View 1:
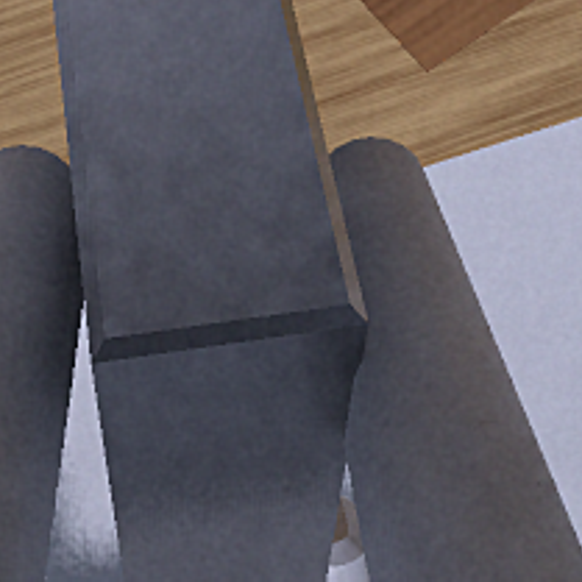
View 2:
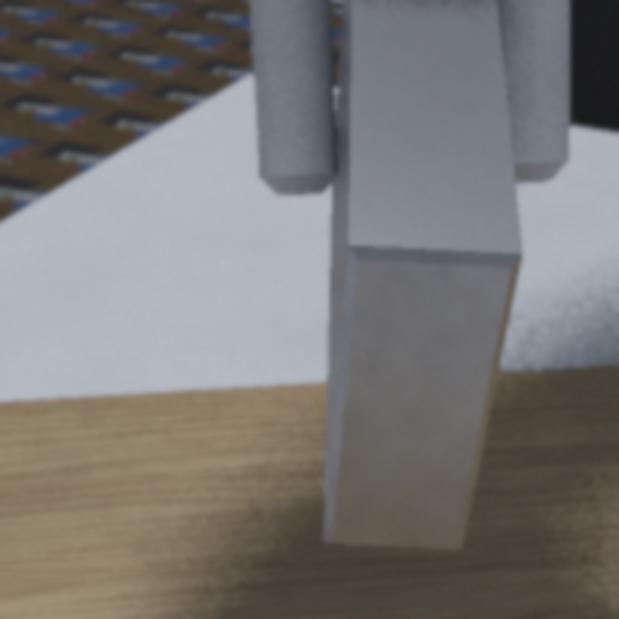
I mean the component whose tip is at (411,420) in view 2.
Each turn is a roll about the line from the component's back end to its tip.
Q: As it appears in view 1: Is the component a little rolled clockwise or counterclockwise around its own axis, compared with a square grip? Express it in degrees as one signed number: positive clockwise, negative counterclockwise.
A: -7
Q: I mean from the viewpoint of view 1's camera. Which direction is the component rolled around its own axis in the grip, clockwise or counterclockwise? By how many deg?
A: 7° counterclockwise
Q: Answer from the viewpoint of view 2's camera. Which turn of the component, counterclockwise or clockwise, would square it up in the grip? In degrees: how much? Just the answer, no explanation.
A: 7° counterclockwise
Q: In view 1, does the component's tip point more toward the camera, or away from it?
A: away
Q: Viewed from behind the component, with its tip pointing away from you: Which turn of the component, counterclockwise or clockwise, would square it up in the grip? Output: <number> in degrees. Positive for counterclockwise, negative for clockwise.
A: -7
